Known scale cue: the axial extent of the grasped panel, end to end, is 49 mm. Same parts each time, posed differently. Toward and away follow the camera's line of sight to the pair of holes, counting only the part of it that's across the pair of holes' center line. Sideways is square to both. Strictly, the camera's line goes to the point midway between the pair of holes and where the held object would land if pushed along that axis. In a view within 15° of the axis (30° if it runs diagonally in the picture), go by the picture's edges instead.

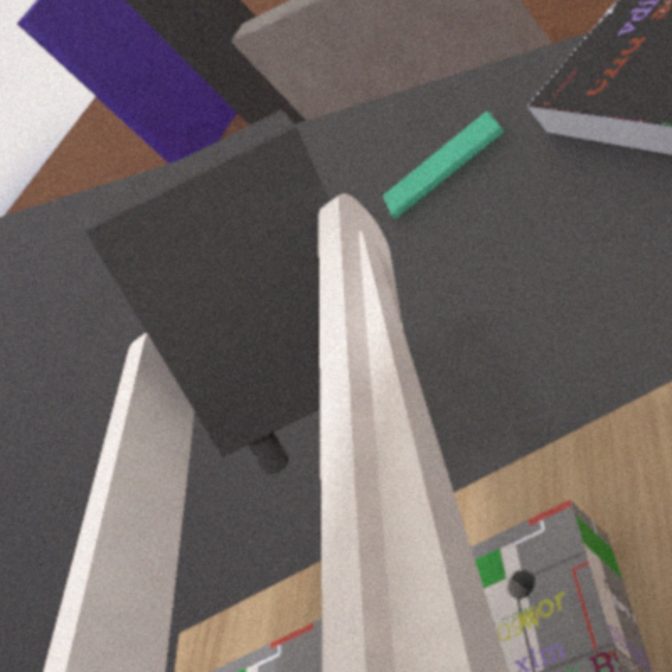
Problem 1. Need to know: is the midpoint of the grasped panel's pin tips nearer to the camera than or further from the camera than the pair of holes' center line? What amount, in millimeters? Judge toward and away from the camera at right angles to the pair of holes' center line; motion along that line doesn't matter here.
11.6 mm further

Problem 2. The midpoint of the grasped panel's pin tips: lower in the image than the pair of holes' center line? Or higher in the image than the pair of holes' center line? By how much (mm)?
6.9 mm higher

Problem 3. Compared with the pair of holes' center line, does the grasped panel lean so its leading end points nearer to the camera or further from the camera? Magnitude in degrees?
3.2 deg further

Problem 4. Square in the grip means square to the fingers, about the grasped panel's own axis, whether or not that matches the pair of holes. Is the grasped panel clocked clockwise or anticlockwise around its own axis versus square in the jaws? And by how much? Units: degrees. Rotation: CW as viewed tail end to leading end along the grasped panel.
18.6 deg anticlockwise

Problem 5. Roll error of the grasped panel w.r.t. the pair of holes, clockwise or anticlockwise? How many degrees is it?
17.3 deg anticlockwise

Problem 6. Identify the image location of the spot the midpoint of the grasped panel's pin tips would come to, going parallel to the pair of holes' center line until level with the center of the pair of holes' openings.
[452, 537]

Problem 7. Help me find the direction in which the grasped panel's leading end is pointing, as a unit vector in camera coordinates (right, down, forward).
[0.40, 0.81, 0.42]

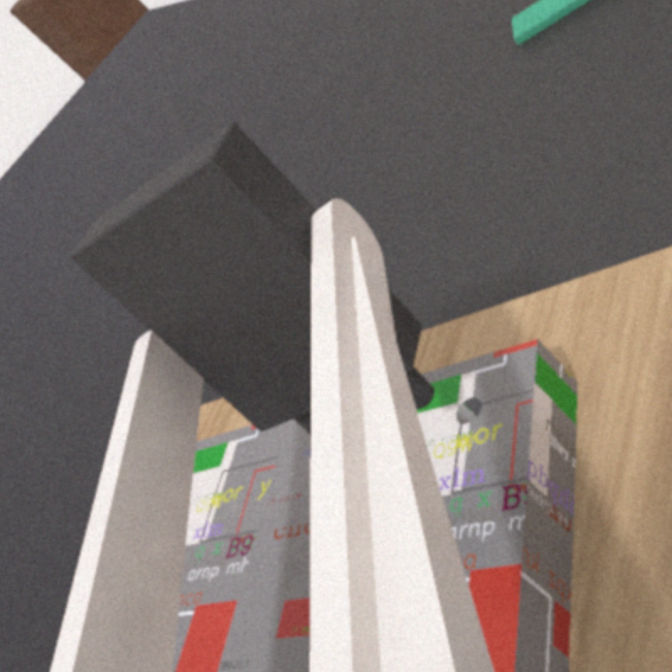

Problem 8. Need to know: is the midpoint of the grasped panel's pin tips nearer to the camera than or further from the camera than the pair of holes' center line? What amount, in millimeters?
3.5 mm nearer

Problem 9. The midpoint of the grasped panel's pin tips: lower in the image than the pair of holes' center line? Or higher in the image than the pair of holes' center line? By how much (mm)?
4.0 mm lower

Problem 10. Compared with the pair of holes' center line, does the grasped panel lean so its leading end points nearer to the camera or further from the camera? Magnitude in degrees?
6.3 deg nearer

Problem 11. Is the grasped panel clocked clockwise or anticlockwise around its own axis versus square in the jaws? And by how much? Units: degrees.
13.5 deg clockwise

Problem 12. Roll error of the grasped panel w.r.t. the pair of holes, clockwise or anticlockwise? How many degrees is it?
4.1 deg anticlockwise

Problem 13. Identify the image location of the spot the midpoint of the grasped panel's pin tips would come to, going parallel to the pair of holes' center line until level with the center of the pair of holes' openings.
[414, 451]

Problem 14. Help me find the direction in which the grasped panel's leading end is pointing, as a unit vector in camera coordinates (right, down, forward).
[0.65, 0.68, 0.35]

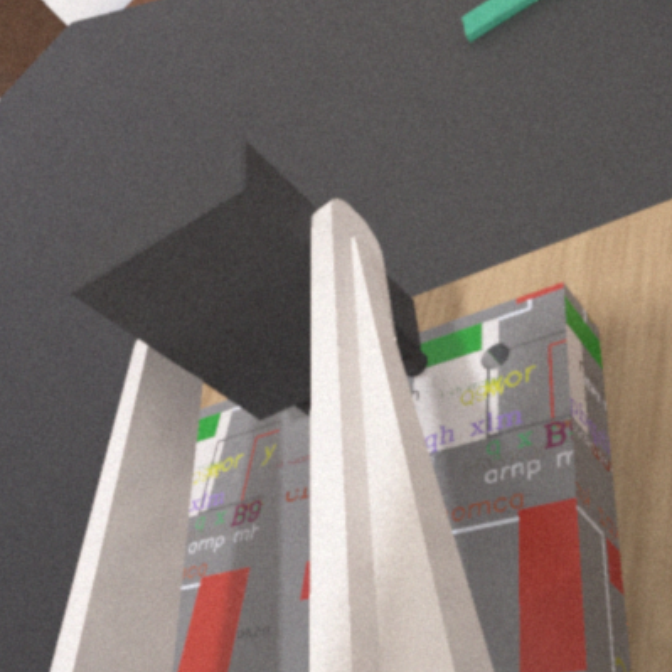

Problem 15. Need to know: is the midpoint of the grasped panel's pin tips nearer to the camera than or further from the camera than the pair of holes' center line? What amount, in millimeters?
7.2 mm further

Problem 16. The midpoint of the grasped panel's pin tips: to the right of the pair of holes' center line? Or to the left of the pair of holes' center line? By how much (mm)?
9.9 mm left

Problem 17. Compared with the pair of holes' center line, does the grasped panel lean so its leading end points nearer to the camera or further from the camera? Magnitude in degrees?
7.1 deg further

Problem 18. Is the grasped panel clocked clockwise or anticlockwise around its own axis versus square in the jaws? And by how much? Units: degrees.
5.4 deg clockwise

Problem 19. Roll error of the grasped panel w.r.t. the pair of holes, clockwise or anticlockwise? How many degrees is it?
7.9 deg anticlockwise

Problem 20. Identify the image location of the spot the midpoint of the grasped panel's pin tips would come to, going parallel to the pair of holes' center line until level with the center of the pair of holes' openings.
[375, 395]

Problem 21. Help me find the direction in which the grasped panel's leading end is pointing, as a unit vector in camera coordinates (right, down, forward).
[0.60, 0.53, 0.60]
